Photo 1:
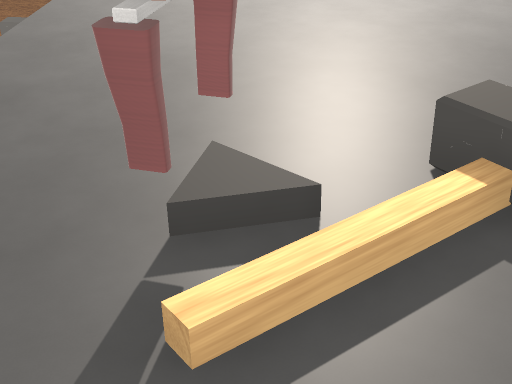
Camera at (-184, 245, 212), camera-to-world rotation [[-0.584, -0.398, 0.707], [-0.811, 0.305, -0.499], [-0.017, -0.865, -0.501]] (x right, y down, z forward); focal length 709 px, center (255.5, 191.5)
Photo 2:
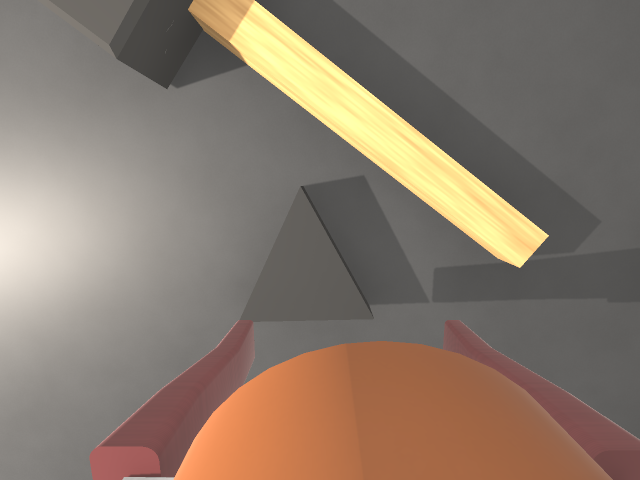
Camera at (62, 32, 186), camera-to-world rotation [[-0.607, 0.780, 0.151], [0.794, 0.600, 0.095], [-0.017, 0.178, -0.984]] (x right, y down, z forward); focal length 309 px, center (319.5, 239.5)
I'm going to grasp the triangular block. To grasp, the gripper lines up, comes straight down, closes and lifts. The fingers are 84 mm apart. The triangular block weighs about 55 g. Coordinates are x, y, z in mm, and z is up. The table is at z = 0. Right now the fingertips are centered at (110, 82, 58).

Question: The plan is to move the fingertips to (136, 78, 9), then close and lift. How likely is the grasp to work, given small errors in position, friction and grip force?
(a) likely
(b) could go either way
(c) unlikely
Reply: c

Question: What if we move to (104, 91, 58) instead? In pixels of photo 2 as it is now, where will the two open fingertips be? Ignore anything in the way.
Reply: (279, 341) and (469, 341)

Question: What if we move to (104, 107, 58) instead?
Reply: (308, 361) and (496, 362)
